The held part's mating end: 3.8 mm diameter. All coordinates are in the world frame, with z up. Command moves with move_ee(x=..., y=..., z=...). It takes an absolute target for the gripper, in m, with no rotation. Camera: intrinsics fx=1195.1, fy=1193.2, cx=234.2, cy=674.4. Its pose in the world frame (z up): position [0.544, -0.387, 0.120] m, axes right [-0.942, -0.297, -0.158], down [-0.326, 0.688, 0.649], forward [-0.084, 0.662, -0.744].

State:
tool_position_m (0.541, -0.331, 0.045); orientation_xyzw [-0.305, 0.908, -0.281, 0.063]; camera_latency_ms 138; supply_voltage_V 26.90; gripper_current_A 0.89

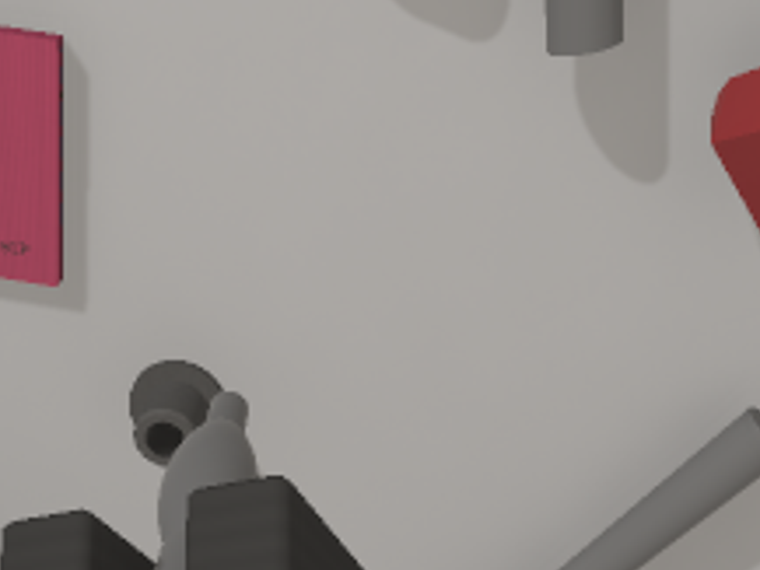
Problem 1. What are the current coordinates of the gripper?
(0.541, -0.331, 0.045)
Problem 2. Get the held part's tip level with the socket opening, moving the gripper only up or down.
move_ee(x=0.541, y=-0.331, z=0.033)
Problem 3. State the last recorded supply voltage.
26.90 V
